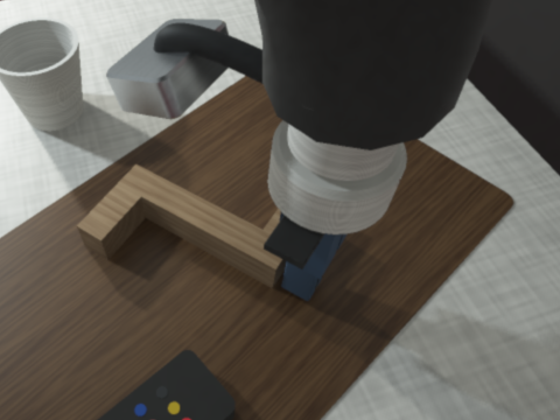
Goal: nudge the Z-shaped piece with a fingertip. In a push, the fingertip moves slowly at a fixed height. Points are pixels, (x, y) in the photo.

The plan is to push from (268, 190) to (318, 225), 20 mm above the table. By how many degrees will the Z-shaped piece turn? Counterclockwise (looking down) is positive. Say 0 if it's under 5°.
-15

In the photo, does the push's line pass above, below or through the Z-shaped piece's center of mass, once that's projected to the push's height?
Above it

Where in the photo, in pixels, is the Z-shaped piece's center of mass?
(200, 223)

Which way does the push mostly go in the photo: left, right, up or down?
right
